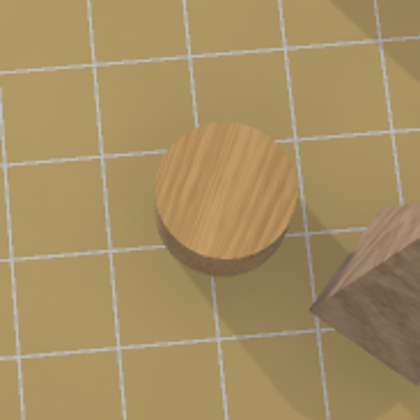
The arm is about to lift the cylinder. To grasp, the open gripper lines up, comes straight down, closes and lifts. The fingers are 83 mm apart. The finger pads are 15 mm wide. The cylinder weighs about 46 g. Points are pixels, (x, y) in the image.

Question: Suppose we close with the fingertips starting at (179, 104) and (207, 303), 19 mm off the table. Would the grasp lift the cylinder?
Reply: Yes
